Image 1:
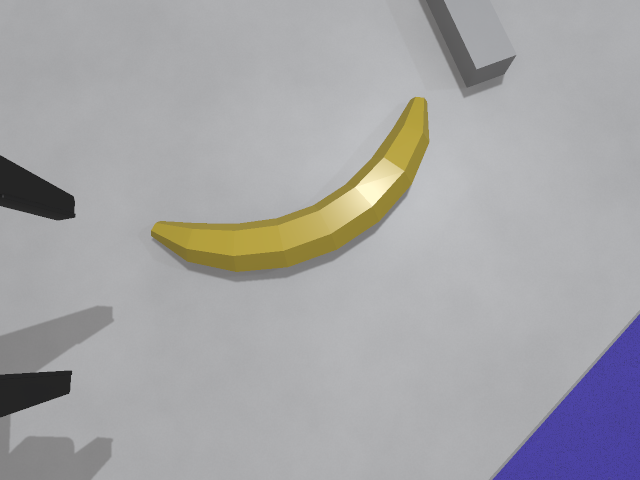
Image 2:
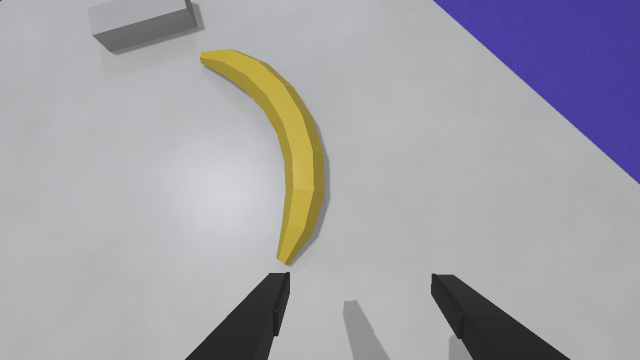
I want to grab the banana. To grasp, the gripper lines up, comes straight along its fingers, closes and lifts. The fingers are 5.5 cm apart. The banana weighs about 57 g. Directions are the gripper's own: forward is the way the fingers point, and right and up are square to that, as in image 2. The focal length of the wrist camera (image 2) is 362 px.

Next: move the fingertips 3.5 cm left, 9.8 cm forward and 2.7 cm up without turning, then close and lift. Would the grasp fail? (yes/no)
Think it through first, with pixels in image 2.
Open fingertips: (254, 181) and (338, 181)
Their height above the table: 0.9 cm
Way in: clear.
The fingers overlap it by 1.5 cm from their tips.
Width at the pads: 2.5 cm
Once gripped, the pads press on it head-on.
Weight: about 57 g
Center of mass: (280, 131)
The pads can hold that.
Answer: no

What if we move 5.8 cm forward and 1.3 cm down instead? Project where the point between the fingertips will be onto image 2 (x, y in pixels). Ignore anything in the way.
(352, 262)

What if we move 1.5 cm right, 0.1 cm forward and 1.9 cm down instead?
(395, 326)

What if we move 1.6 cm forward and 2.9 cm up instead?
(357, 202)

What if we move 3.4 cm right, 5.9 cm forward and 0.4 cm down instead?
(414, 247)
